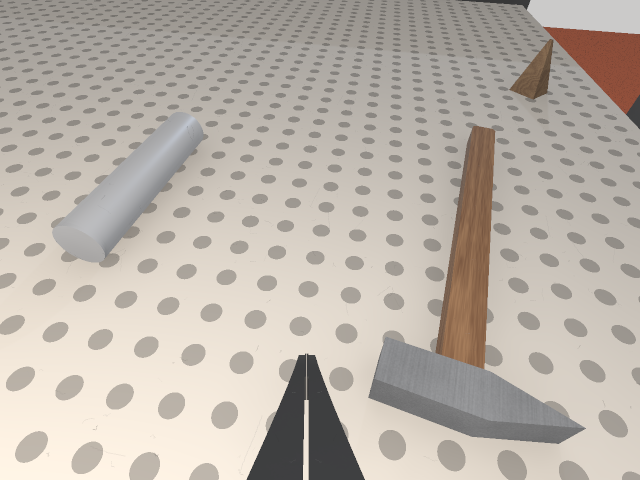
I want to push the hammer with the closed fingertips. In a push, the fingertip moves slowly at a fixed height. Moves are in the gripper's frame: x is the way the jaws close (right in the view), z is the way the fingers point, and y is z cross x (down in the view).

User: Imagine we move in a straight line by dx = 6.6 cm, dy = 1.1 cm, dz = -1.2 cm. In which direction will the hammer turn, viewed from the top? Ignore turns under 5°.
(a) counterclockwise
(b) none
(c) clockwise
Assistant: a
